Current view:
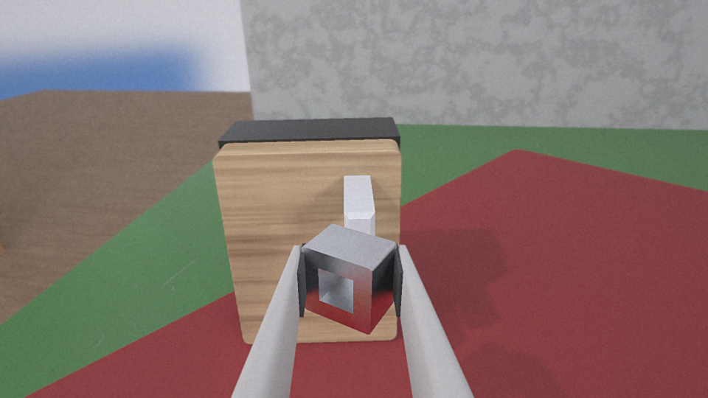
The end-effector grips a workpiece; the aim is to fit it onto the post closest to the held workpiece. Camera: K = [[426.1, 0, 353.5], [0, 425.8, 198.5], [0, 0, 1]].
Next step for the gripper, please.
Tilt the workpiece's rear end 31 degrees to the right, pivoting on its leading end. Then push it straight on.
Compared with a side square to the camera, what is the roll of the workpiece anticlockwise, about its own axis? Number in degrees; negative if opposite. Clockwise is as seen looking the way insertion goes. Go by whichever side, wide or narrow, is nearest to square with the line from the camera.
34
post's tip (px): (360, 228)
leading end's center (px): (362, 263)
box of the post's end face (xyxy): [349, 218, 370, 237]
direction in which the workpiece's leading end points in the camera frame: [0.50, -0.38, 0.78]
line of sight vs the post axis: 29 degrees
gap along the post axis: 25.2 mm
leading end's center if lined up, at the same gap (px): (362, 263)
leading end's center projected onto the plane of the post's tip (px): (359, 227)
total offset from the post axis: 0.2 mm
